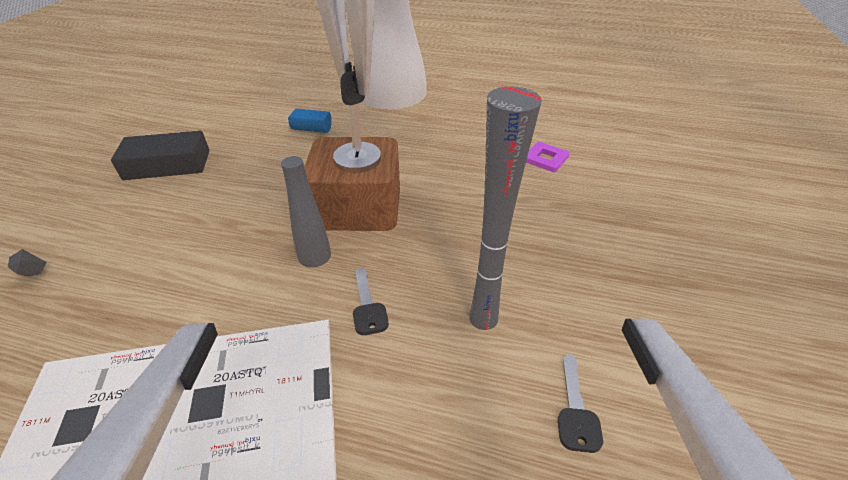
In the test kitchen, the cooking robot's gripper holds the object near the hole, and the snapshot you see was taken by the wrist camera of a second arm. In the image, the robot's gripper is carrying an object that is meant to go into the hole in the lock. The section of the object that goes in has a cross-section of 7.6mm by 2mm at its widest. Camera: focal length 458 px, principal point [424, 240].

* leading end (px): [357, 150]
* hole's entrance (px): [357, 154]
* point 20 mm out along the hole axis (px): [353, 127]
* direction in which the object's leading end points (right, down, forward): [0.00, 0.87, 0.50]
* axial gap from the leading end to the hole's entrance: 2.5 mm
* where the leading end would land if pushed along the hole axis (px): [358, 154]

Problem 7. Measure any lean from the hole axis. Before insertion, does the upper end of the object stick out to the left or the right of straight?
right

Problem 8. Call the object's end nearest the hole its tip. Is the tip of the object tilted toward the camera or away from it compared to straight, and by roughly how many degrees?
Toward the camera, 14°

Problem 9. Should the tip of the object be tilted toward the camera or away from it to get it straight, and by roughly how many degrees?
Away from the camera, 14°

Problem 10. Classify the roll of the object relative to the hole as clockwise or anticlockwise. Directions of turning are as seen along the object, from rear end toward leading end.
clockwise
